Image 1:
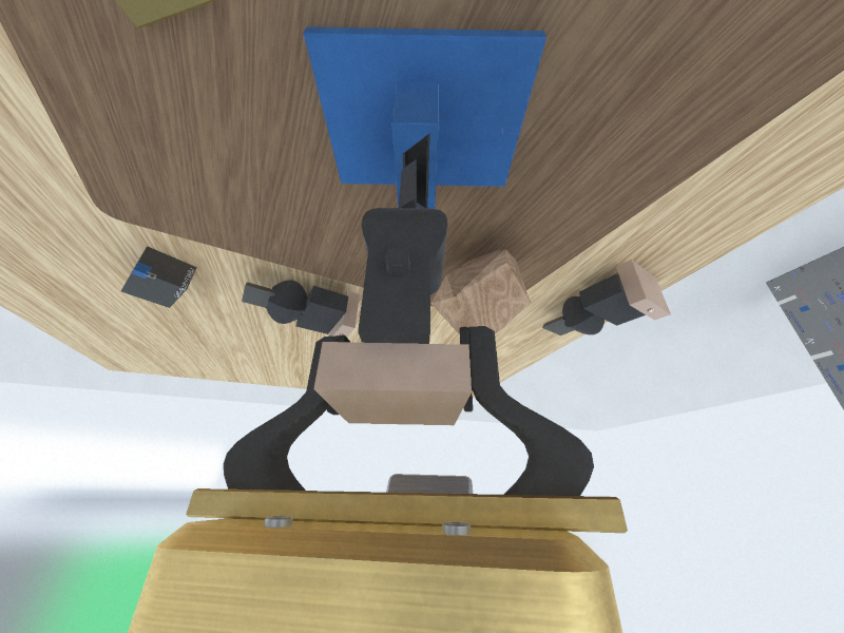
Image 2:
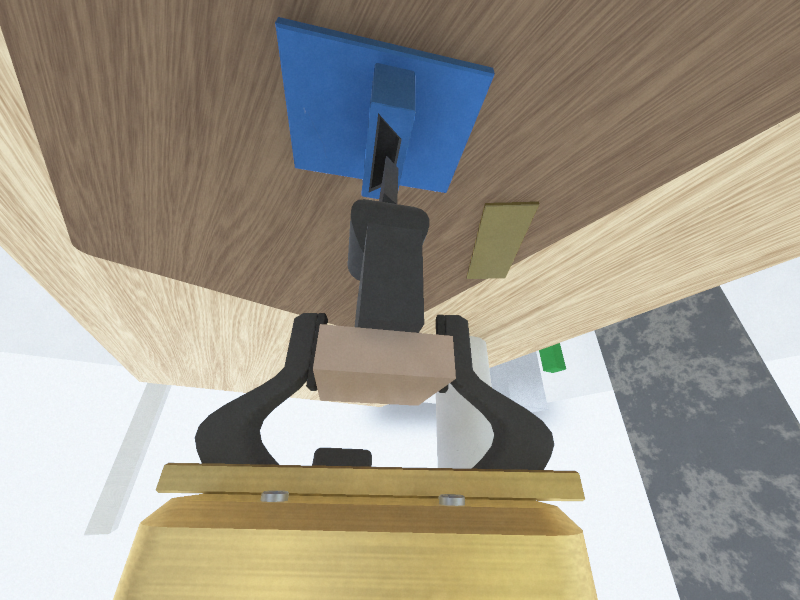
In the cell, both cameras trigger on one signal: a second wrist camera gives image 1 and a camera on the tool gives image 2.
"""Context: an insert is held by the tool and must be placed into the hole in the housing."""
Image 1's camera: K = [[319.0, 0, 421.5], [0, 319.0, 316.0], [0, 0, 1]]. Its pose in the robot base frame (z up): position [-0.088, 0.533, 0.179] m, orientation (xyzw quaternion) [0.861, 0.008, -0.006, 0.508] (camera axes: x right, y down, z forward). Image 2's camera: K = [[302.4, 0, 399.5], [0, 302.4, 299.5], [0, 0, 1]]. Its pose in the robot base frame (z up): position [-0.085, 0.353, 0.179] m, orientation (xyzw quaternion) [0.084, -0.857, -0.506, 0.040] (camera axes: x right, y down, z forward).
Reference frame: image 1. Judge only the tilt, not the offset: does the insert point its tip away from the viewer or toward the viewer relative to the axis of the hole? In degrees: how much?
0°
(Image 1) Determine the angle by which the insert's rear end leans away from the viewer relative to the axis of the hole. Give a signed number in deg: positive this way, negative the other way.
0
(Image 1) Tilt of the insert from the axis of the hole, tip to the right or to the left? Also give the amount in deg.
0°
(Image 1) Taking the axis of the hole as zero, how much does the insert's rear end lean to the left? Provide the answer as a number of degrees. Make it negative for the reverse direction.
0
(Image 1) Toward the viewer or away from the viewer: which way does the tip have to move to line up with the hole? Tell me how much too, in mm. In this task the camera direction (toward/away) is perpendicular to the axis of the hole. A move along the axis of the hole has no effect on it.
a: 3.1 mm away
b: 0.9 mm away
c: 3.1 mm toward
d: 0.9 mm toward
a
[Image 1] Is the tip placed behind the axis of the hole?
No
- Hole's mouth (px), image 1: [416, 177]
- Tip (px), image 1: [409, 189]
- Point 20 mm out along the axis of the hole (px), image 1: [414, 210]
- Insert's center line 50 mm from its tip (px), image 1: [404, 292]
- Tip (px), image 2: [387, 184]
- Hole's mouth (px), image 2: [384, 160]
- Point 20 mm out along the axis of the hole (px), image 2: [382, 191]
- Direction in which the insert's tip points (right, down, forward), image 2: [0.02, -0.88, 0.48]
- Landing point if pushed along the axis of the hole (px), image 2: [388, 167]
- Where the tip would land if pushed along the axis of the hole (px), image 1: [410, 171]
